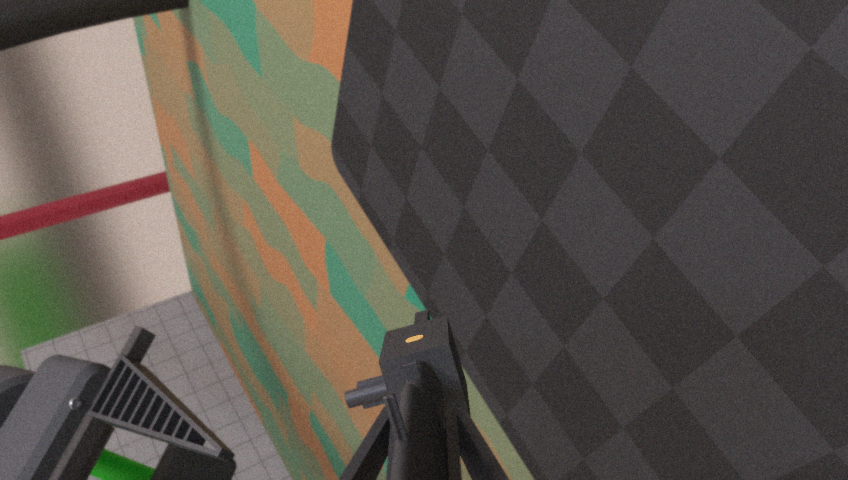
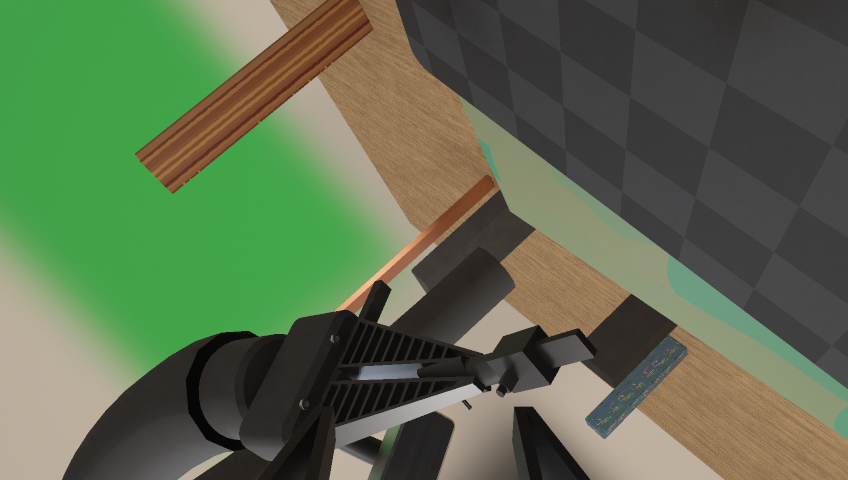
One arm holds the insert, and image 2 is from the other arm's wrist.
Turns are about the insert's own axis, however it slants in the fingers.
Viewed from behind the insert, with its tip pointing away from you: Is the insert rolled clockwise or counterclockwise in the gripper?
counterclockwise
